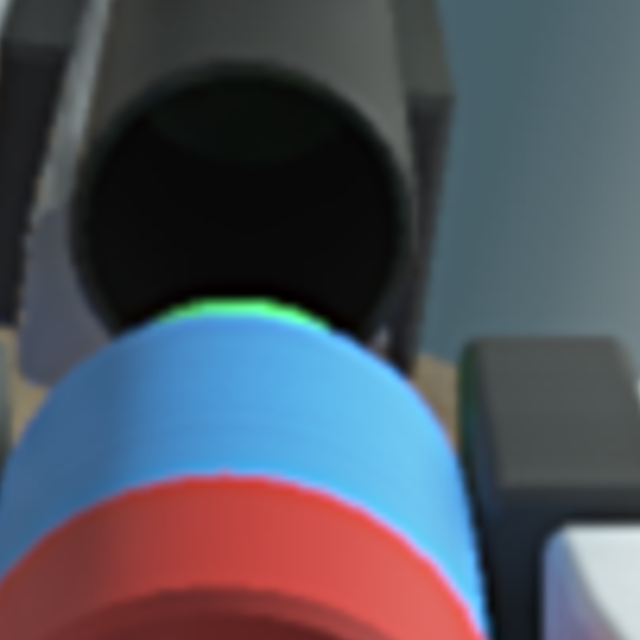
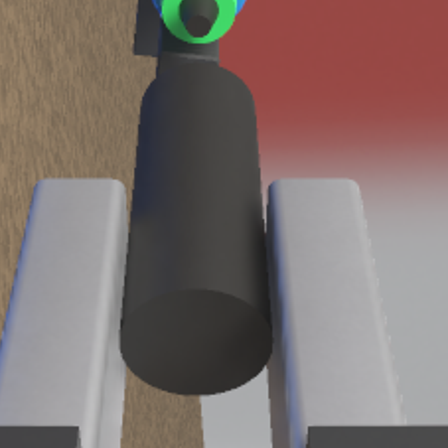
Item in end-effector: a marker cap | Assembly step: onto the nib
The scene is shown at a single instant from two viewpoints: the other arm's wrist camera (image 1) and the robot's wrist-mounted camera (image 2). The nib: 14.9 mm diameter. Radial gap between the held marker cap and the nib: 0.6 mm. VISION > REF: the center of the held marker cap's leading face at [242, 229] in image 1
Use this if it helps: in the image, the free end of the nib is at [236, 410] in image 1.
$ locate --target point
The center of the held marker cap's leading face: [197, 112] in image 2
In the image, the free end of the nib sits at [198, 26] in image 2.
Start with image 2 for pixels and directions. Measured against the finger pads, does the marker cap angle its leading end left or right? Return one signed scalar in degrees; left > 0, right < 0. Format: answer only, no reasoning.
0.0
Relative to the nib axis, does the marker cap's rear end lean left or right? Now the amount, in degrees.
0.0°
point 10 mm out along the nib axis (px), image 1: [238, 338]
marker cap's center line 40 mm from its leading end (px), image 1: [248, 46]
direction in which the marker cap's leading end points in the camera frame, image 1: [0.00, 0.18, -0.98]
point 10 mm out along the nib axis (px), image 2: [198, 54]
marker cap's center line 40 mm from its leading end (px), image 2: [196, 287]
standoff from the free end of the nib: 27.8 mm
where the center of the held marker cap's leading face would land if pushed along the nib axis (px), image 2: [198, 26]
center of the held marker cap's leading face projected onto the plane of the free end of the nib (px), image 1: [236, 410]
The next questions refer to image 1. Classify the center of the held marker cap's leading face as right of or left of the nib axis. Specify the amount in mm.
0.0 mm
